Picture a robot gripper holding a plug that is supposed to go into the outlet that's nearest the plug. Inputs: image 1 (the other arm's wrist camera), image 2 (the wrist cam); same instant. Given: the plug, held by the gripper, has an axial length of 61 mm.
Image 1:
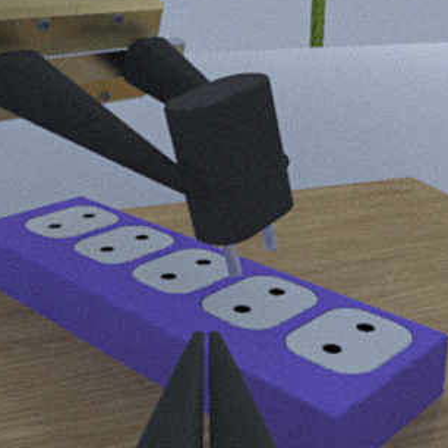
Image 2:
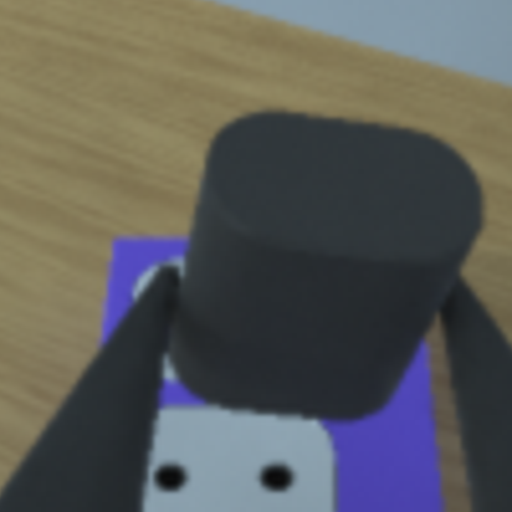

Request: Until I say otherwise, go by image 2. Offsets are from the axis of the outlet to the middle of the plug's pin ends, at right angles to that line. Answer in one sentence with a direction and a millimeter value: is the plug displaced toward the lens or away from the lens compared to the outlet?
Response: It is displaced 3.4 mm away from the lens.

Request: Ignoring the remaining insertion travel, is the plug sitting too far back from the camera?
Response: Yes.

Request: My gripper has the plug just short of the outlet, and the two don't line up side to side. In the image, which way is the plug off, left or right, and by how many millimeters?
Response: Right, 8.6 mm

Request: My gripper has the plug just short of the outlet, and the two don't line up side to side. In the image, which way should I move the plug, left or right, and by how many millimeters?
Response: Left, 8.6 mm

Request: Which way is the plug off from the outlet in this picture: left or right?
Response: right

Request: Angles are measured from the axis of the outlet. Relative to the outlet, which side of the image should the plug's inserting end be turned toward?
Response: Right

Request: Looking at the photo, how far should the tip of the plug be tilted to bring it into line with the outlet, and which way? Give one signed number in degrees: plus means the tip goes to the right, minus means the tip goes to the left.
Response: 10.7°

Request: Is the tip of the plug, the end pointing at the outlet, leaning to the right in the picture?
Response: No

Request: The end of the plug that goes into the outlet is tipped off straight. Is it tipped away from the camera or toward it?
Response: away
